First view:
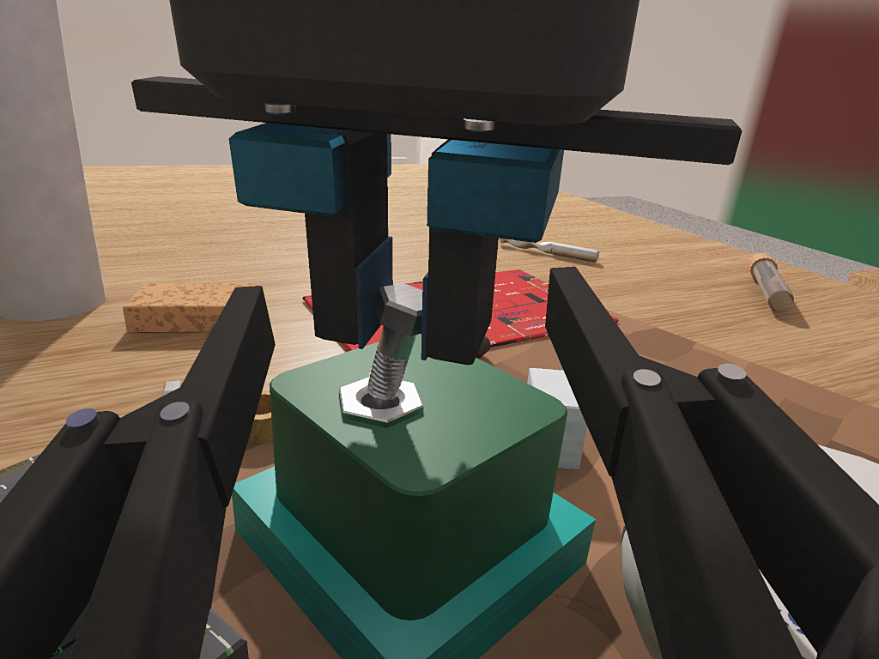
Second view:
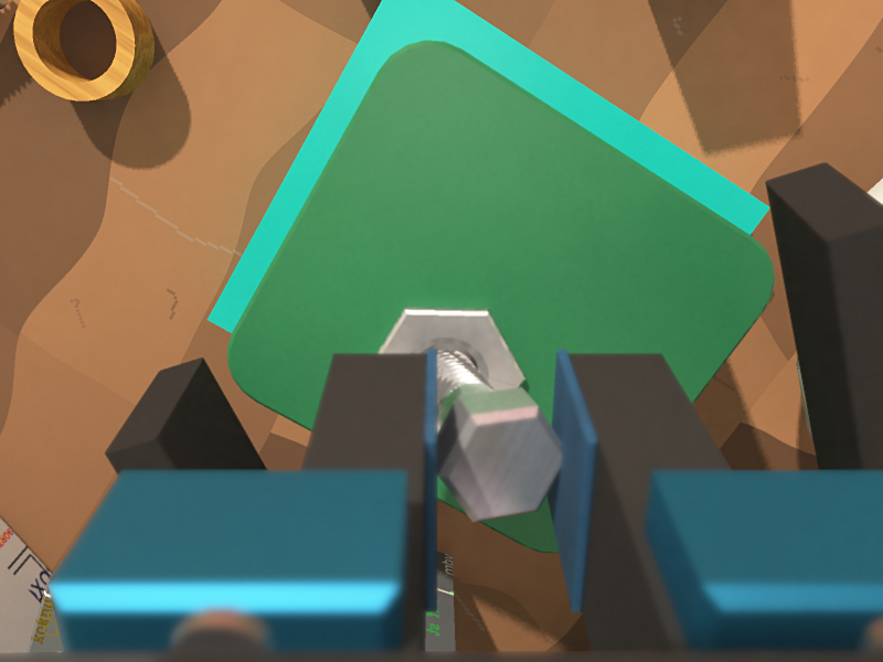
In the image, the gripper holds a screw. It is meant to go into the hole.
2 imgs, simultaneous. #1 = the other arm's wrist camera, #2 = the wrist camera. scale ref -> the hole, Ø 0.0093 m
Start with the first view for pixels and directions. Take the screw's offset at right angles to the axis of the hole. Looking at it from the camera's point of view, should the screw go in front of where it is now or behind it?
front

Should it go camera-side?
Yes.

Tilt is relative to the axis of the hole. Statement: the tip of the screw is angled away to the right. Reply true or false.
false

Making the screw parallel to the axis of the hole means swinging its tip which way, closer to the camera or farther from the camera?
closer

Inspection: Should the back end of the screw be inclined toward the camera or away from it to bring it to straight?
The back end should be inclined 6° away from the camera.
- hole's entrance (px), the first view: [380, 396]
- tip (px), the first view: [381, 390]
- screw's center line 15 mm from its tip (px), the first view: [397, 338]
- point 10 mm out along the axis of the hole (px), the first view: [381, 358]
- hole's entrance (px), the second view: [445, 379]
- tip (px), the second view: [445, 375]
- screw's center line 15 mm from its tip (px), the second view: [477, 423]
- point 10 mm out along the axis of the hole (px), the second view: [446, 408]
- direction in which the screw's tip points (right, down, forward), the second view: [-0.24, -0.30, 0.92]
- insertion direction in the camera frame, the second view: [0.00, -0.30, 0.95]
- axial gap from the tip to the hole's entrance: 1.0 mm
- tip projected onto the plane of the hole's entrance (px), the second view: [445, 373]
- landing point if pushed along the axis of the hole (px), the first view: [381, 394]

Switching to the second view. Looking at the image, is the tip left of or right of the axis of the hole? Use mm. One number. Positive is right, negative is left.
0.0
